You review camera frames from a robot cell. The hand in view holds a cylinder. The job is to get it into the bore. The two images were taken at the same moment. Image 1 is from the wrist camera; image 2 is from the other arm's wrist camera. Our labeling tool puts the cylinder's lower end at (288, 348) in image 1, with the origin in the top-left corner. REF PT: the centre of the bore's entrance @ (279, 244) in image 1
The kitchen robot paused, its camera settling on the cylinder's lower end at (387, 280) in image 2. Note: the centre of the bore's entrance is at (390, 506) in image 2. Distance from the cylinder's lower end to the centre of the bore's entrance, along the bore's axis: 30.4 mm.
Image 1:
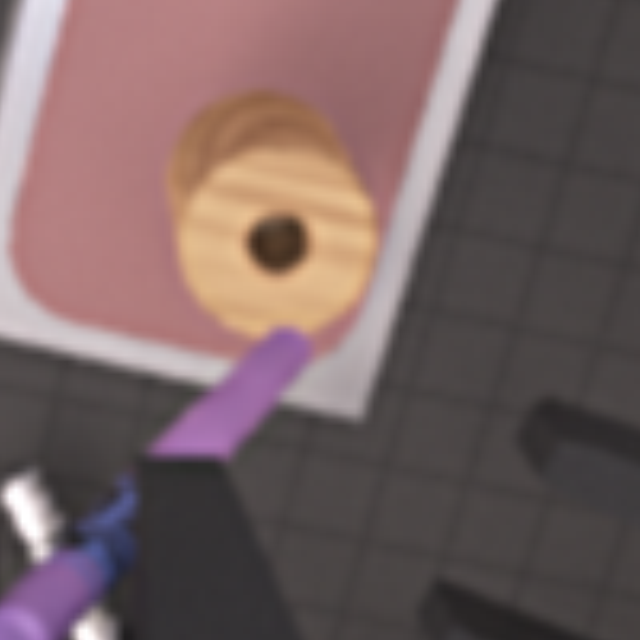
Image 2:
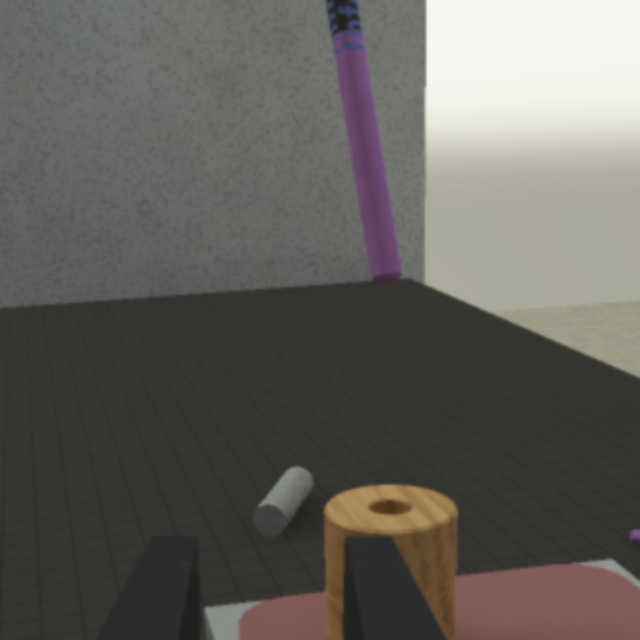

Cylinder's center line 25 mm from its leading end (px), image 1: (185, 457)
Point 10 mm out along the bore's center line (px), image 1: (290, 278)
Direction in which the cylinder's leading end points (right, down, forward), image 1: [0.36, -0.27, 0.89]
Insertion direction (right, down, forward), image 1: [0.00, -0.33, 0.94]
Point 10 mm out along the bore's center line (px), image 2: (390, 436)
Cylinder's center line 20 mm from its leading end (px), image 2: (362, 130)
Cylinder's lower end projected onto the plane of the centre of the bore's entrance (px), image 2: (387, 499)
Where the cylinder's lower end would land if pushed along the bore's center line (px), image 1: (253, 233)
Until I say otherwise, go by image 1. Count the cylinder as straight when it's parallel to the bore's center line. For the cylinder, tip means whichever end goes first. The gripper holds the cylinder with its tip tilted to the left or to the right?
The tip is tilted to the right.
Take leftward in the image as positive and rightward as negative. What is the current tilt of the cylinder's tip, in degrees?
-19.6°
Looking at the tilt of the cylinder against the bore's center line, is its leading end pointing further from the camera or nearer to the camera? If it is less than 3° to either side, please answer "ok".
Further
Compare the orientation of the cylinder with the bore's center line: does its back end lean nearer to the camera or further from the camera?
Nearer
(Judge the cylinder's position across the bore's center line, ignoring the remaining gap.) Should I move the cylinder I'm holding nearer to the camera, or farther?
I should move it farther.
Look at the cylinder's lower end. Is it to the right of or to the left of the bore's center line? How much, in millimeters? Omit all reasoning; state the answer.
2 mm left
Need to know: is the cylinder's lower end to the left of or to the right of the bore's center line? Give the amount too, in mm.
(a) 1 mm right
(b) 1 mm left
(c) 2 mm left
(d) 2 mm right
c
